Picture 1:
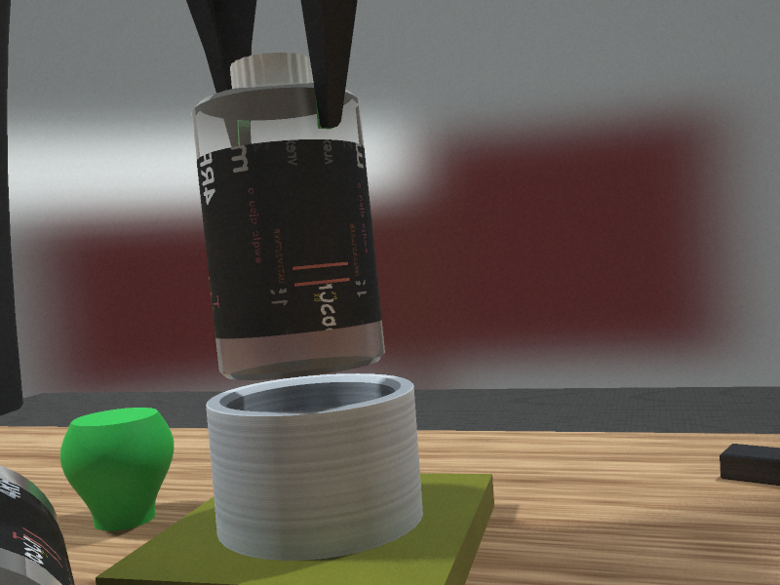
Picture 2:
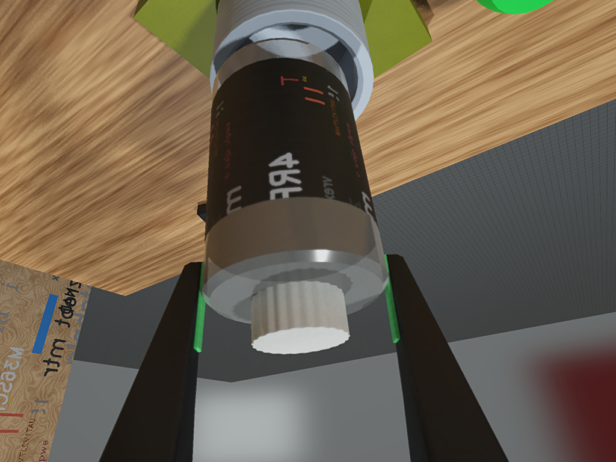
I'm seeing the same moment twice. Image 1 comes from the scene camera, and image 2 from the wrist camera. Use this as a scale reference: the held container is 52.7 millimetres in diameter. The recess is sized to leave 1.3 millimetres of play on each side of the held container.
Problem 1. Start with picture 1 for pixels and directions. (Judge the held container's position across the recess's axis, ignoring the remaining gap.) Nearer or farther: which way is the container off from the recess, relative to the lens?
Nearer
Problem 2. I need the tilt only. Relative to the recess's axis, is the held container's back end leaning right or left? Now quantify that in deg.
left, 1°
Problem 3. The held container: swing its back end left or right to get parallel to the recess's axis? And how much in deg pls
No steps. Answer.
right, 1°
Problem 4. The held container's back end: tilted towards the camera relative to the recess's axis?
no
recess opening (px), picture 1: (311, 391)
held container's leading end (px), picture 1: (303, 367)
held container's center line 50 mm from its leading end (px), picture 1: (287, 211)
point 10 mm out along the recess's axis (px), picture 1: (308, 361)
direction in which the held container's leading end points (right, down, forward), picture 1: [0.10, 0.99, 0.02]
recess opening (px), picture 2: (292, 90)
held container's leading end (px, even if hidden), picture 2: (280, 97)
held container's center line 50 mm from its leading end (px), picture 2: (289, 200)
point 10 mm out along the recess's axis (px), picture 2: (293, 107)
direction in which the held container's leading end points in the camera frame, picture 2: [-0.09, -0.86, 0.50]
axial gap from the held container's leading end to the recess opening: 9.2 mm
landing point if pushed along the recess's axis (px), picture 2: (280, 81)
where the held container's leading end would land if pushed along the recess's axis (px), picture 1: (306, 395)
